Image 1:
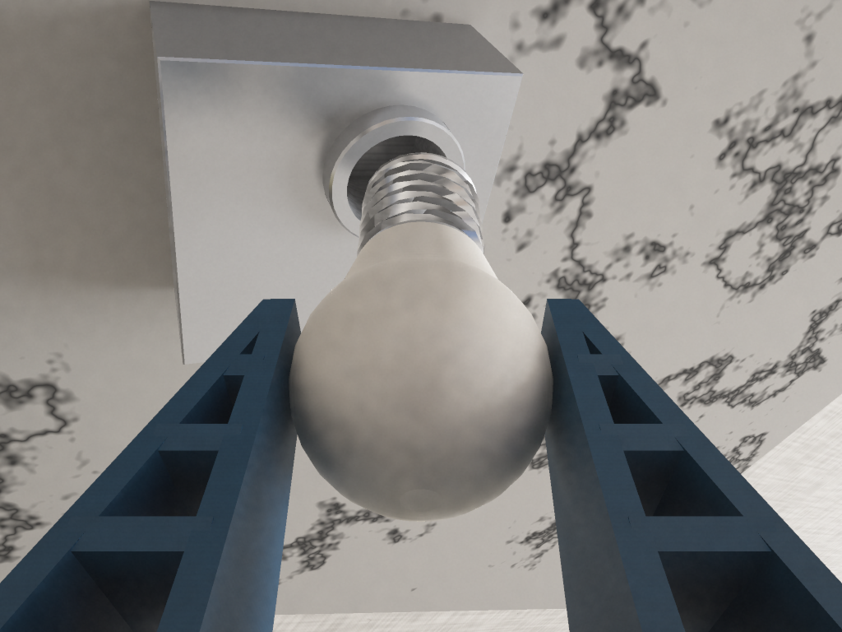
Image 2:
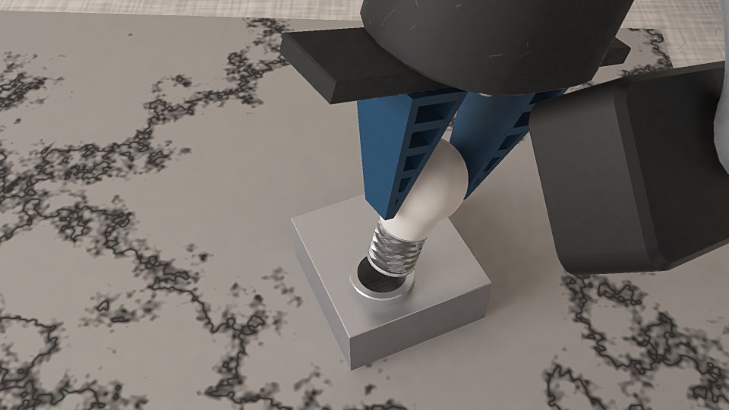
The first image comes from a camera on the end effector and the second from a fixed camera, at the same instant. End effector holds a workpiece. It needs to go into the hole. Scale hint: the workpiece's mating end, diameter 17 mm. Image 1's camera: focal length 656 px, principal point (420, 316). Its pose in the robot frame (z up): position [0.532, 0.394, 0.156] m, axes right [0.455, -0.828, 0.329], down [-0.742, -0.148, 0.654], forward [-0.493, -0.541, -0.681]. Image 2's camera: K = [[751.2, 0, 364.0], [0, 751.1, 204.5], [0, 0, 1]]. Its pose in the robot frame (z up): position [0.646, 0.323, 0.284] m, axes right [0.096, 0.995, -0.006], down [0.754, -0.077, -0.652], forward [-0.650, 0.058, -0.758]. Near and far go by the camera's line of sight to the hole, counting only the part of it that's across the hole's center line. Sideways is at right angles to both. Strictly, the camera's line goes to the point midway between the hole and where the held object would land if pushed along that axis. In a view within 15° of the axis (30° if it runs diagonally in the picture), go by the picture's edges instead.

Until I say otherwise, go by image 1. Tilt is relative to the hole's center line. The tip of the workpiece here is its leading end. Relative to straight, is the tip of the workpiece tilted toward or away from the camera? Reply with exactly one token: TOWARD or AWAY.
AWAY

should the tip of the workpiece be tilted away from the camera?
no

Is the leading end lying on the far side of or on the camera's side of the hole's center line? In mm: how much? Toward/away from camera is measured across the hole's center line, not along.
3.8 mm to the camera's side

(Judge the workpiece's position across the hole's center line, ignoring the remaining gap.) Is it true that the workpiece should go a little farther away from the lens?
Yes

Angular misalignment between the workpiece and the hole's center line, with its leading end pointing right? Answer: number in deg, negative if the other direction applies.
17

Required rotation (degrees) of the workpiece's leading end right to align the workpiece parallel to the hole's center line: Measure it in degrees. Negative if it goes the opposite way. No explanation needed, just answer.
-17

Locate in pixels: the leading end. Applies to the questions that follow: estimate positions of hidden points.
(421, 200)

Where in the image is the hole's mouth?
(399, 185)

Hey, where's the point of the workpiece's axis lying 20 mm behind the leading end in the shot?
(421, 292)

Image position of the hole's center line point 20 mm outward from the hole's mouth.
(443, 259)

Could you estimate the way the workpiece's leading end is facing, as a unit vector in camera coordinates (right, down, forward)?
[0.00, -0.69, 0.72]

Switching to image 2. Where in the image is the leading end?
(390, 260)

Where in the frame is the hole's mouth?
(382, 271)

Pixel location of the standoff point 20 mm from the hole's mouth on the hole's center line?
(382, 236)

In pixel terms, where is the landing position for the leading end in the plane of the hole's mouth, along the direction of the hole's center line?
(389, 279)

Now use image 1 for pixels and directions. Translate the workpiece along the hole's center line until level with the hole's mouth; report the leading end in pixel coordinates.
(397, 163)

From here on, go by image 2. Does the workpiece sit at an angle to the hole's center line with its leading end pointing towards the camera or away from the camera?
towards

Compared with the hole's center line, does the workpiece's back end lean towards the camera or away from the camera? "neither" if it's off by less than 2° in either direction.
away
